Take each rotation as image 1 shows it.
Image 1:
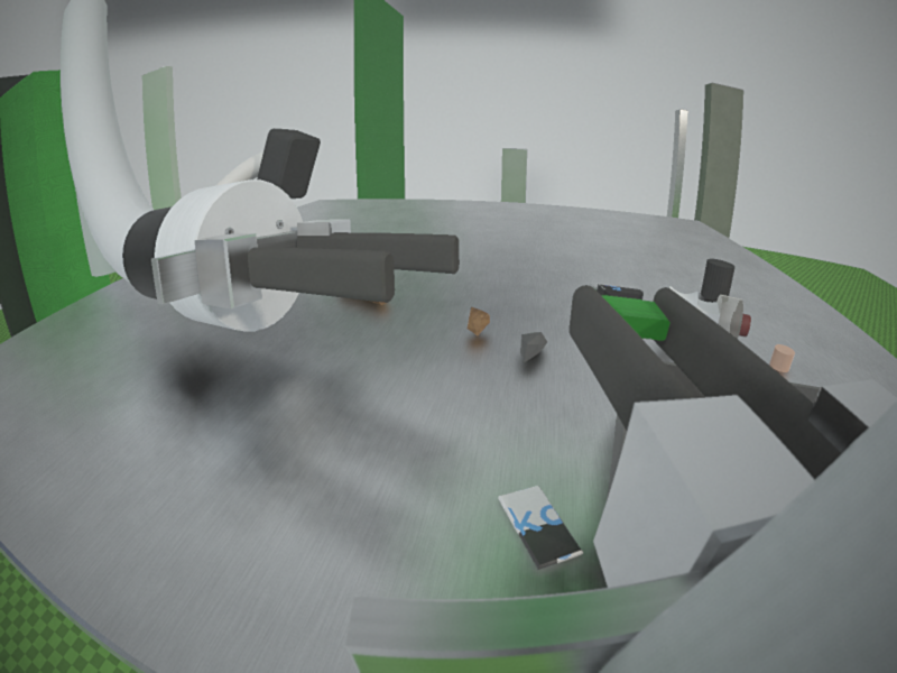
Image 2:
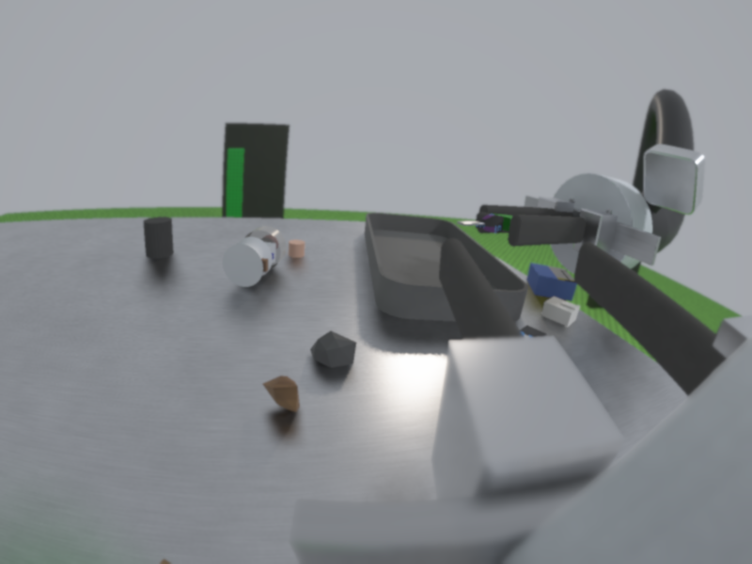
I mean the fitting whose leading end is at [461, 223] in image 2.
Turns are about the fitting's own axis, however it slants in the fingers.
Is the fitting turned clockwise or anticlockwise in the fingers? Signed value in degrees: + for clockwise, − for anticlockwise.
5
